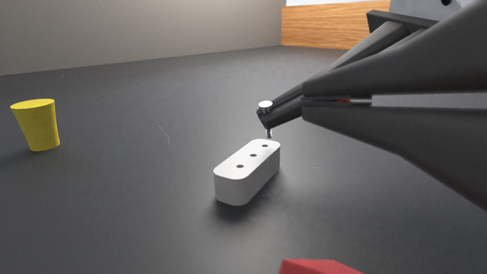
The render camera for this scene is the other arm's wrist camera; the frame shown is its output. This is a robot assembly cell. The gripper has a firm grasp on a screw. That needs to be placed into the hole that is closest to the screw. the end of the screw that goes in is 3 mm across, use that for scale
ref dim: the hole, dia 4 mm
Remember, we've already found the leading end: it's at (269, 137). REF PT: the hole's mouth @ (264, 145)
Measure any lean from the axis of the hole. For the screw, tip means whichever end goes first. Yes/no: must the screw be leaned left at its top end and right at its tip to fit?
no
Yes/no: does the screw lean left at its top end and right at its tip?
yes
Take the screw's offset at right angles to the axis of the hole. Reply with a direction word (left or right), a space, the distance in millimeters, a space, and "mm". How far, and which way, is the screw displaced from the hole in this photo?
right 2.5 mm
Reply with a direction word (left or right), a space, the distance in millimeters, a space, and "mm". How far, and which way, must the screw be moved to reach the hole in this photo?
left 2.5 mm
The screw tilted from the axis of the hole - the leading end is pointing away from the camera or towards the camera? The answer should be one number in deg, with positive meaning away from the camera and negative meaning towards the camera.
9
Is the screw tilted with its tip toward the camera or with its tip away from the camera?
It's tilted 9° with its tip away from the camera.
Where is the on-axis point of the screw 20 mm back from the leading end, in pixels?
(265, 105)
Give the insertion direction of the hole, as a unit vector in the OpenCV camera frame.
[0.02, 0.93, 0.37]
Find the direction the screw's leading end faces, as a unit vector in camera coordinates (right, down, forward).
[0.14, 0.86, 0.50]
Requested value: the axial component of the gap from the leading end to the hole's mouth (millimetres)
4.7 mm
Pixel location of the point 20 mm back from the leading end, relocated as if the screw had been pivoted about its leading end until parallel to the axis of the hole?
(269, 103)
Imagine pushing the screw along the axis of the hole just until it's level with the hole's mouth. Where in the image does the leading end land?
(269, 145)
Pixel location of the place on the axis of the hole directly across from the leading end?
(264, 138)
